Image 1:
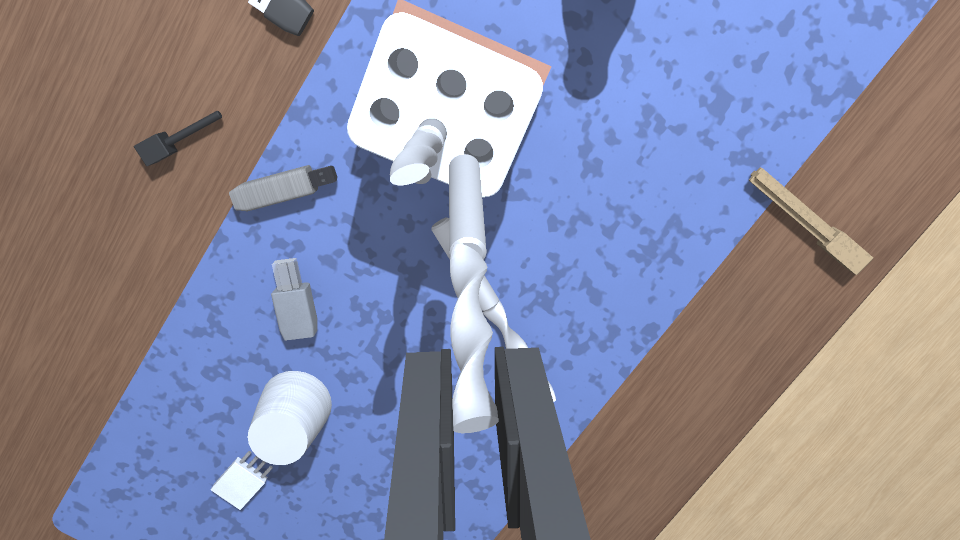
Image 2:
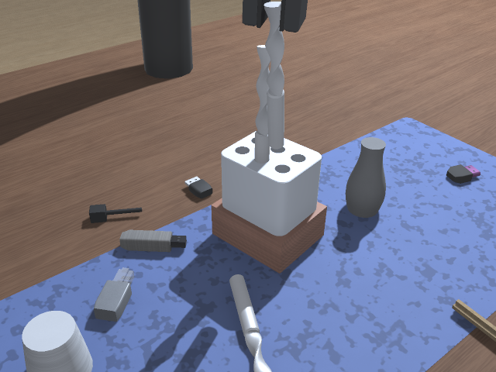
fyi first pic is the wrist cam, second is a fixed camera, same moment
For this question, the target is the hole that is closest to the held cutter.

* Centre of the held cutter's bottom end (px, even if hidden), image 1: (464, 166)
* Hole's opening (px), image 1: (478, 153)
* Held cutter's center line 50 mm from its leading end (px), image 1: (467, 247)
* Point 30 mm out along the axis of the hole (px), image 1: (478, 166)
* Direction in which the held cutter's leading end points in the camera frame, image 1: [-0.04, -0.62, 0.79]
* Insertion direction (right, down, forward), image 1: [0.00, -0.31, 0.95]
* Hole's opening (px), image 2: (282, 168)
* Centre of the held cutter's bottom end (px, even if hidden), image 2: (276, 144)
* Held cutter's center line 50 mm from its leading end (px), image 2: (275, 94)
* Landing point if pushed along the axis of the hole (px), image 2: (275, 168)
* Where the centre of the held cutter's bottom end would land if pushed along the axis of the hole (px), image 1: (465, 157)
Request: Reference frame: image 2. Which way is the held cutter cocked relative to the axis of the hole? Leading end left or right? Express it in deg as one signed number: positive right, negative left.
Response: +2
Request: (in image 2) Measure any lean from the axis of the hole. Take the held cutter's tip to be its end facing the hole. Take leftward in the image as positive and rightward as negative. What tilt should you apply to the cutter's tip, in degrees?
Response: 2°
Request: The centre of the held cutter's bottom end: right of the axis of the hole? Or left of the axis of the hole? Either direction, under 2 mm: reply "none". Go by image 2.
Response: Left
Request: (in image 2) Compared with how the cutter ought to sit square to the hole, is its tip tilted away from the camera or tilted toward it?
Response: Away from the camera
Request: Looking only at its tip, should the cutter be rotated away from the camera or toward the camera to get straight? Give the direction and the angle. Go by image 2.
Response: Toward the camera, 20°
